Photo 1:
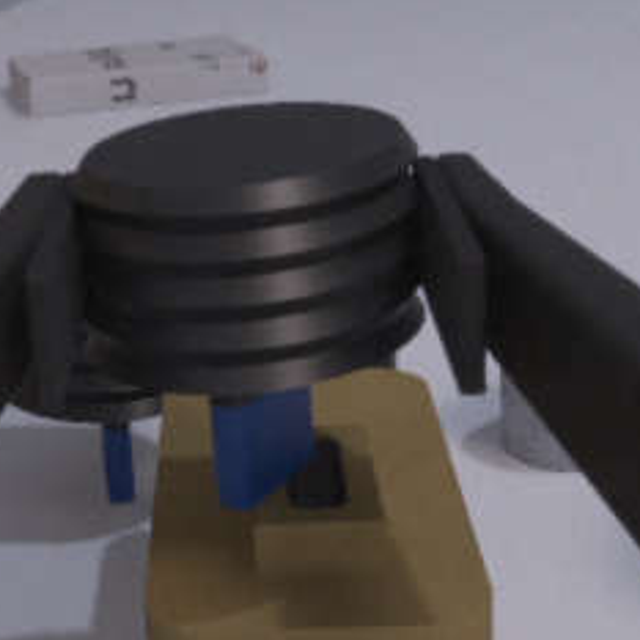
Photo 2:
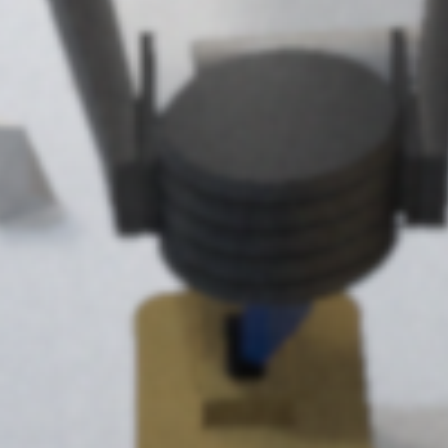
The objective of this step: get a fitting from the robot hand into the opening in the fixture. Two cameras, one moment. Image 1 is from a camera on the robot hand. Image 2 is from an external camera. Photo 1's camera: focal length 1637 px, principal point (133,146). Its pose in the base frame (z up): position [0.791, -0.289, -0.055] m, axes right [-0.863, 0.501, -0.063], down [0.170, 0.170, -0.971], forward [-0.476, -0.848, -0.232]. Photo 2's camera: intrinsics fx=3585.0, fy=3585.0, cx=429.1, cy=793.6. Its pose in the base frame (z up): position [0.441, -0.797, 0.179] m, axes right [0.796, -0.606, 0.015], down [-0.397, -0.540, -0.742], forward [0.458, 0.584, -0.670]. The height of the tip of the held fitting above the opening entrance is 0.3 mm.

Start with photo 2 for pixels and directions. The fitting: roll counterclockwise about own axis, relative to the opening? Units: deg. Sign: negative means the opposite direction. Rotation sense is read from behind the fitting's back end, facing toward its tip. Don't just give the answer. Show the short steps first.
Across its tip, its midline runs from (267,330) to (290,337)
Matched to the opening, that would run from (266,334) to (291,334)
So it's rolled about 30° clockwise
Answer: -30
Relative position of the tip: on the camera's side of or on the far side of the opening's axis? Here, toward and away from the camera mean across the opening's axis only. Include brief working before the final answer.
Photo 2: tip at (278,334), opening at (244,346)
Photo 1: tip at (267,480), opening at (314,471)
Let g be the gap along the axis, d the offset away from photo 2's camera, and s the offset to the right in photo 2
s ≈ 5.2 mm
In photo 2 it looks 1.7 mm out along the axis: 0.82 g + 0.57 d = 1.7
In photo 1 it looks -0.9 mm out along the axis: 0.91 g - 0.42 d = -0.9
Solving: g = 0.2 mm, d = 2.6 mm
Answer: far side
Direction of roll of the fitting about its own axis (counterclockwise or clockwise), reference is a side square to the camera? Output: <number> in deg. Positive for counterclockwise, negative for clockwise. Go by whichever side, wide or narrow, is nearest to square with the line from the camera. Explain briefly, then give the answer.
Across its tip, its midline runs from (267,330) to (290,337)
Square to the camera, that would run from (266,333) to (291,334)
So it's rolled about 27° clockwise
Answer: -27
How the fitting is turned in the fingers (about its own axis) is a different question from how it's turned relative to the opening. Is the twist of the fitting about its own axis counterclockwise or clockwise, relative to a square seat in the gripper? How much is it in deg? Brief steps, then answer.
Across its tip, its midline runs from (267,330) to (290,337)
Square in the fingers, that would run from (266,334) to (291,334)
So it's rolled about 30° clockwise
Answer: clockwise, 30°
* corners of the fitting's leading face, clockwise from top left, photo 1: (217,506), (285,450), (315,455), (249,512)
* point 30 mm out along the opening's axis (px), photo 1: (303,212)
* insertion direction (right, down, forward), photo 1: [0.06, 0.97, 0.23]
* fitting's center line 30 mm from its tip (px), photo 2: (280,163)
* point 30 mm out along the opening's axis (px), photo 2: (240,175)
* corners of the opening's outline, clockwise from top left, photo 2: (225,313), (261,312), (265,379), (228,380)
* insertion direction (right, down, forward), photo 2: [-0.02, 0.74, 0.67]
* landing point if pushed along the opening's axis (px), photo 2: (278,335)
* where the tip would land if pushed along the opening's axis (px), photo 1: (267,482)
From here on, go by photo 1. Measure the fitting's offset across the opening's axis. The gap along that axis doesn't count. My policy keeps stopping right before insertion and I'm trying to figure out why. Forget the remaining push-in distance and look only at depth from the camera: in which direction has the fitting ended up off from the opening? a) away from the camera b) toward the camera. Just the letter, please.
b
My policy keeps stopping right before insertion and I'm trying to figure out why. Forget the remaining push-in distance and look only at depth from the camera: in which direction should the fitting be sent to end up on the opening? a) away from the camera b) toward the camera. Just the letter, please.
a
